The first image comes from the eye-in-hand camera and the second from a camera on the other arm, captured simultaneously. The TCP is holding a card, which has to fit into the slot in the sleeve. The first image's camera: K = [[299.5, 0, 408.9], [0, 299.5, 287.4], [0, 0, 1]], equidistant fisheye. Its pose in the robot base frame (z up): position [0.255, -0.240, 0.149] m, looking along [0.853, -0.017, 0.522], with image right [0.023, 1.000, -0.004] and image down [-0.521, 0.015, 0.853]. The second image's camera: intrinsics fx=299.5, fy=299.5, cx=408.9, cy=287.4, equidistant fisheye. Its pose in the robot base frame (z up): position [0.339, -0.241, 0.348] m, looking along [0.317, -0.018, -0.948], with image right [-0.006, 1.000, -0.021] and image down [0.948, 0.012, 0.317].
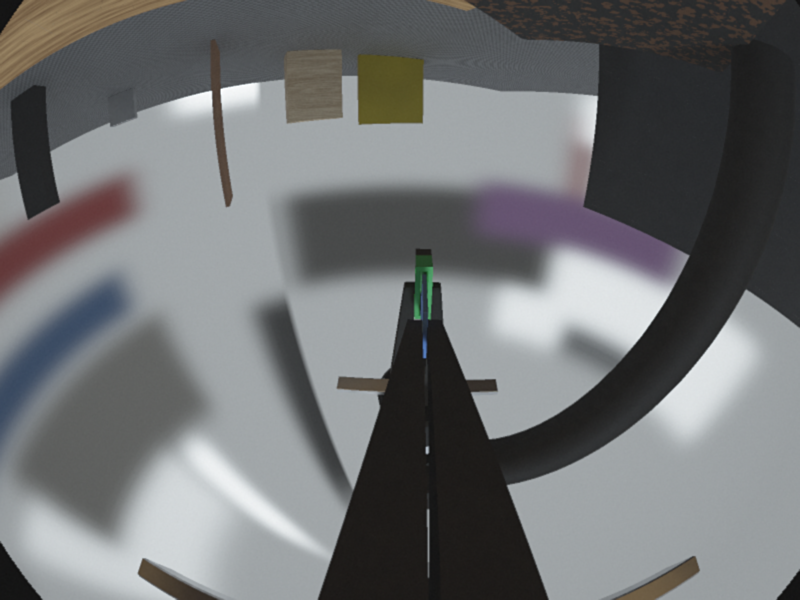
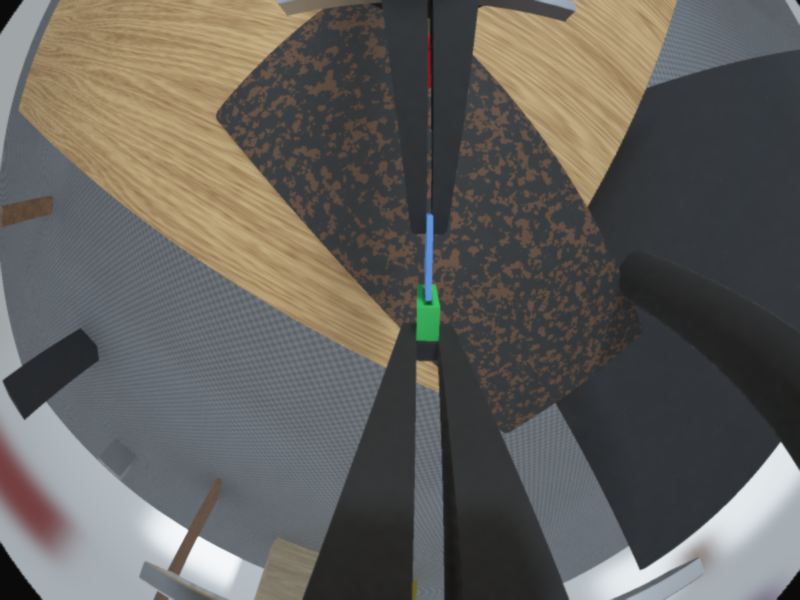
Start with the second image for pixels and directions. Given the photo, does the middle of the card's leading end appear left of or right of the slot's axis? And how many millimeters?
0.0 mm
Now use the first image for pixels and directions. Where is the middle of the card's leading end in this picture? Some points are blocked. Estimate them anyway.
(423, 295)
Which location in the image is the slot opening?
(423, 294)
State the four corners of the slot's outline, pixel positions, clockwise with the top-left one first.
(420, 271), (427, 272), (425, 315), (419, 314)
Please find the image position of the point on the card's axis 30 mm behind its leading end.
(424, 333)
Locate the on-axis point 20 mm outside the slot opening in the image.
(424, 317)
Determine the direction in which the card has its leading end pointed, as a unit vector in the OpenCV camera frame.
[0.02, -0.50, 0.87]
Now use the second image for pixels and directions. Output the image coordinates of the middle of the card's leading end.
(427, 291)
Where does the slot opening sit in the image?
(427, 294)
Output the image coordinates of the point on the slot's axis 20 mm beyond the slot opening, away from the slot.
(428, 247)
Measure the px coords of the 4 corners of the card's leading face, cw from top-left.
(424, 283), (428, 283), (431, 301), (425, 301)
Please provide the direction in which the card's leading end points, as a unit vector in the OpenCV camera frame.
[-0.01, 0.96, 0.29]
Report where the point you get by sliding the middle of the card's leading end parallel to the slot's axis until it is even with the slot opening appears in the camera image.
(427, 294)
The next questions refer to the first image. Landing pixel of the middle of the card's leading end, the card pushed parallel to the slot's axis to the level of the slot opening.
(423, 294)
